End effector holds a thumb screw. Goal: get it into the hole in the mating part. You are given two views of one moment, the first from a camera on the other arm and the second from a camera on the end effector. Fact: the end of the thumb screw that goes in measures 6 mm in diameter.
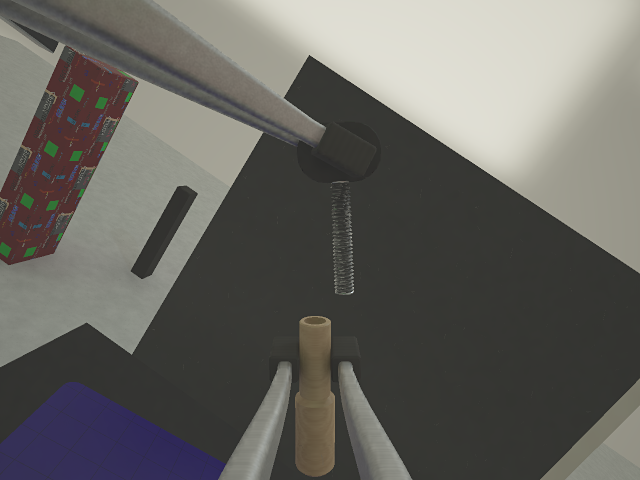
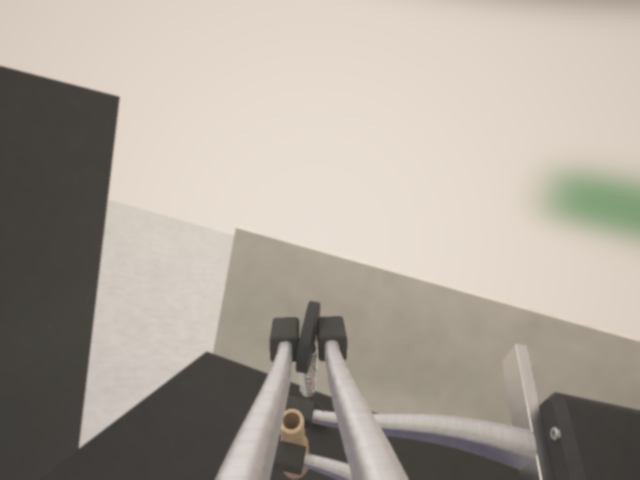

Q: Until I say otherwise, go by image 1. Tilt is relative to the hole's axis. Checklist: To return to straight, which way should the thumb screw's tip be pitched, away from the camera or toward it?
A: The tip should be pitched 2° toward the camera.
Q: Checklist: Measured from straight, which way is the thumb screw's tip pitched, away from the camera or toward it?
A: The tip is pitched 2° away from the camera.
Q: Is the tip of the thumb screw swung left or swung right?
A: It's swung right.
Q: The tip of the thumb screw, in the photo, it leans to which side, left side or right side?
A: right
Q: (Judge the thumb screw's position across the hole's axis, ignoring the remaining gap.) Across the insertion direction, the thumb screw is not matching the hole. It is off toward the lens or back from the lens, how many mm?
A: Toward the lens, 5 mm.
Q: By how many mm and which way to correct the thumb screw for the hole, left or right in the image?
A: 9 mm left
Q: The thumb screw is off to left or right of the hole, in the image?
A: Right
